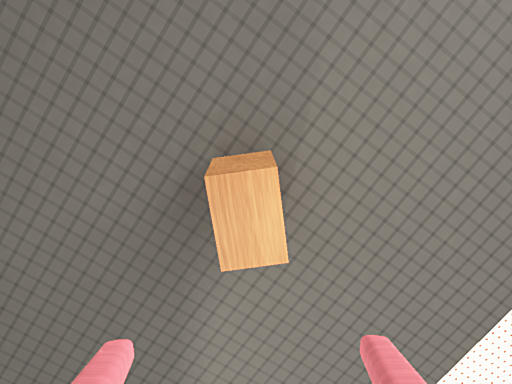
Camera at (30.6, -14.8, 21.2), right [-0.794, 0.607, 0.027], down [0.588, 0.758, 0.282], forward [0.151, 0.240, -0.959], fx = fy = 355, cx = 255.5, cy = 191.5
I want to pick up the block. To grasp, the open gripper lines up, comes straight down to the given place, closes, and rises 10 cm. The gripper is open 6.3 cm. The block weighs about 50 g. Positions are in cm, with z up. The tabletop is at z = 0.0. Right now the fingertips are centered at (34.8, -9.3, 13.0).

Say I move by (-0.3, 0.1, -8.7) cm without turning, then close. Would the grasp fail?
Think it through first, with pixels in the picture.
Open fingertips: (192, 226) and (314, 225)
Their height above the table: 4.3 cm
Way in: clear.
The fingers overlap it by 0.4 cm from their tips.
Width at the pads: 3.5 cm
Once gripped, the pads press on it about 5° from head-on.
Weight: about 50 g
Center of mass: (247, 206), 0.4 cm horizontally from the middle of where it's gripped
The pads can hold that.
Answer: No.

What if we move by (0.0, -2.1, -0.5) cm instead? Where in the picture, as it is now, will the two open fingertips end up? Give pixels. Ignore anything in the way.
(86, 287) and (314, 284)

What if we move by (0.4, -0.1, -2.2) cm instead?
(142, 306) and (328, 303)
